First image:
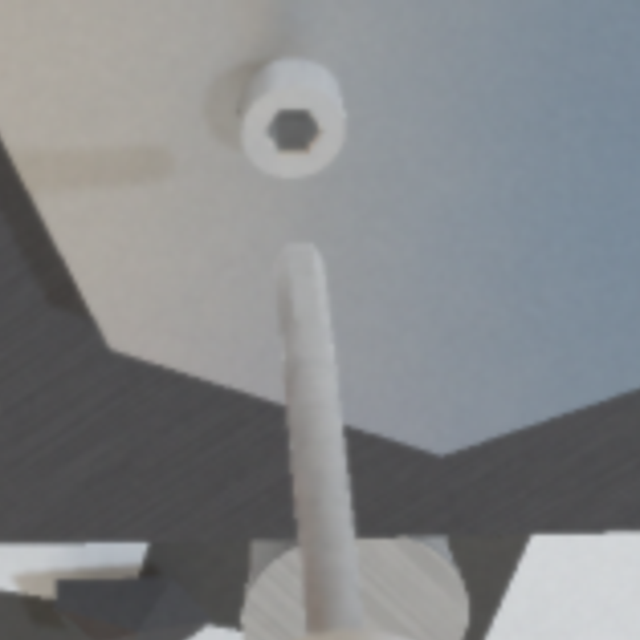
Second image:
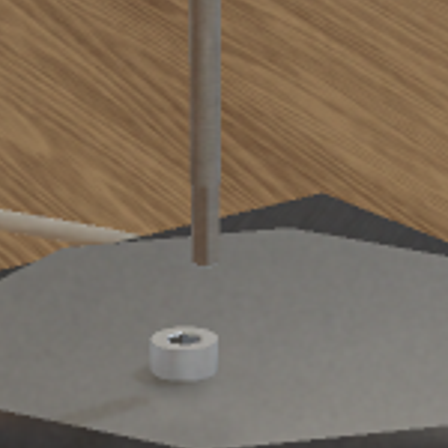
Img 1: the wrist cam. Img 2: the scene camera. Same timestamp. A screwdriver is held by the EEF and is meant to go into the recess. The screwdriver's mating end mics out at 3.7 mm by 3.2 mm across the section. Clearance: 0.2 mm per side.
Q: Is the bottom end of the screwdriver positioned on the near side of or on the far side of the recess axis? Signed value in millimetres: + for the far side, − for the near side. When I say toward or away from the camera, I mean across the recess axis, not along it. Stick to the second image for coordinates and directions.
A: -3.5
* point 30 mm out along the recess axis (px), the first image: (316, 365)
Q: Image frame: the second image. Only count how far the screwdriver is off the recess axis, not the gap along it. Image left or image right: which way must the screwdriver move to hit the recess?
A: Image left
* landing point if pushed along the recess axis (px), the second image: (205, 348)
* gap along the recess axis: 10.6 mm
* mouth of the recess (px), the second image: (184, 338)
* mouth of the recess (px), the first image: (293, 132)
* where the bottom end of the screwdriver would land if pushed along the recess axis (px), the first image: (290, 182)
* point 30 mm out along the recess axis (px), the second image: (183, 96)
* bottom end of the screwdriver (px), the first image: (298, 260)
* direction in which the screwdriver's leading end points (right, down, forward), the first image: [0.00, -0.74, 0.67]
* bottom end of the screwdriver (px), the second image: (205, 263)
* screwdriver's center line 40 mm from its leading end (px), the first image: (333, 607)
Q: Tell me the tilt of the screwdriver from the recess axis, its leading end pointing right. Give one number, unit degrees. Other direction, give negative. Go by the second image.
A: -0.1
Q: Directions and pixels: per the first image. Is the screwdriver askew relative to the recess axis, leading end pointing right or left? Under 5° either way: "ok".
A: ok
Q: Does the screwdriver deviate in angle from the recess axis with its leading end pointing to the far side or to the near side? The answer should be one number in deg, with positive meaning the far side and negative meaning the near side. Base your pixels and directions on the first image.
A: 0.0
